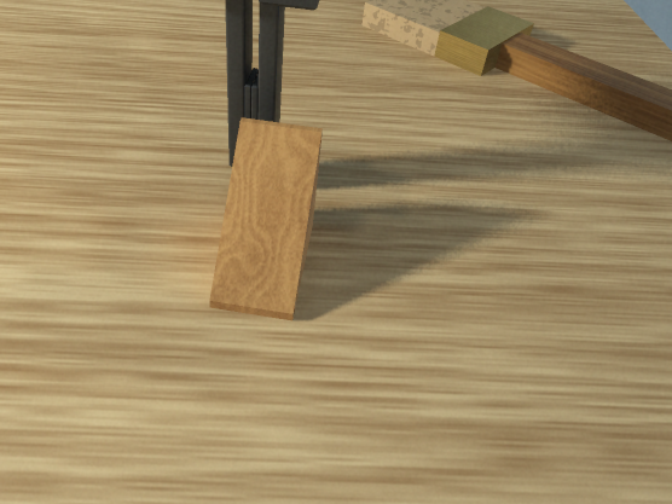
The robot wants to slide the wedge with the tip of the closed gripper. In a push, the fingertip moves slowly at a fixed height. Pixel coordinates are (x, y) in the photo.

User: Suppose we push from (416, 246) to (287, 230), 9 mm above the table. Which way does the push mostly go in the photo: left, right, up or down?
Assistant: left

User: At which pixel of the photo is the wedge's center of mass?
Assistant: (270, 218)

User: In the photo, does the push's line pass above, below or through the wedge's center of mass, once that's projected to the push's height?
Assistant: Through it

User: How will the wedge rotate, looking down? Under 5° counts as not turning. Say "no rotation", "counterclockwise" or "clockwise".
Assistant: no rotation
